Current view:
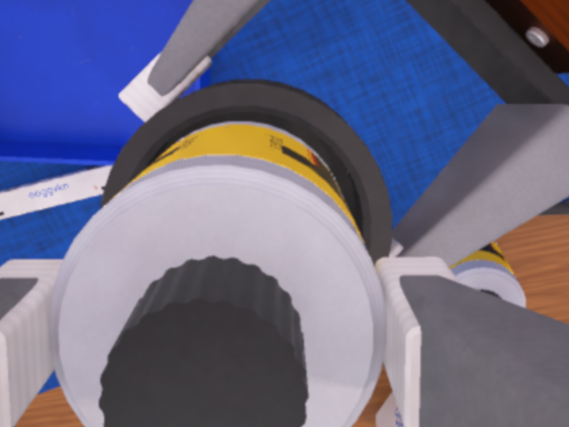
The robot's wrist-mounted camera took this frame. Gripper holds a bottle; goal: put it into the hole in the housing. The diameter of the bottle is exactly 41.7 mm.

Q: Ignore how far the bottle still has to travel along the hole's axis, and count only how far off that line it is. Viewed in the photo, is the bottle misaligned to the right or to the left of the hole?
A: Left

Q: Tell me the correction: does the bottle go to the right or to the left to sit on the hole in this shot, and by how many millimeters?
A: To the right, 1.3 millimeters

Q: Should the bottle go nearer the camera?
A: No
